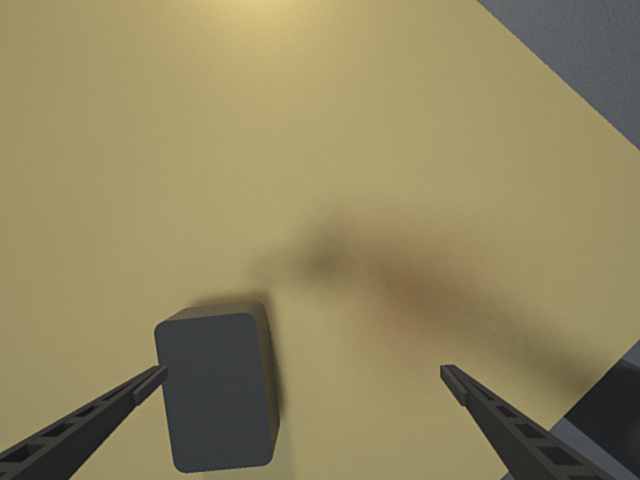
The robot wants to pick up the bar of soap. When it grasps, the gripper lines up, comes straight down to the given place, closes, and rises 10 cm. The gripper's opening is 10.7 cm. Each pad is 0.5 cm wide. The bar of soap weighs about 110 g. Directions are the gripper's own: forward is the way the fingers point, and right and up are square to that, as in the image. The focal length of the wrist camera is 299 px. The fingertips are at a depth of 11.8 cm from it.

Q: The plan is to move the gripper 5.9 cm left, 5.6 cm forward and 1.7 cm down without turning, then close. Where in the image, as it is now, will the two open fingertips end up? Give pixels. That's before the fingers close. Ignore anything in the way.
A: (120, 352) and (300, 351)

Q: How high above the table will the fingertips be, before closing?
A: 2.1 cm

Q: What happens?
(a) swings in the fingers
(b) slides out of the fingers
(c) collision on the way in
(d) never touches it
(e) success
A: e

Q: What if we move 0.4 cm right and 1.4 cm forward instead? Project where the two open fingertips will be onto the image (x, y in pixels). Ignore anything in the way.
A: (194, 355) and (437, 354)

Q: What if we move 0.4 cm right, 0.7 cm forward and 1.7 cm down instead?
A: (187, 403) and (442, 403)

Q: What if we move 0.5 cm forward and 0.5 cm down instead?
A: (175, 378) and (434, 377)
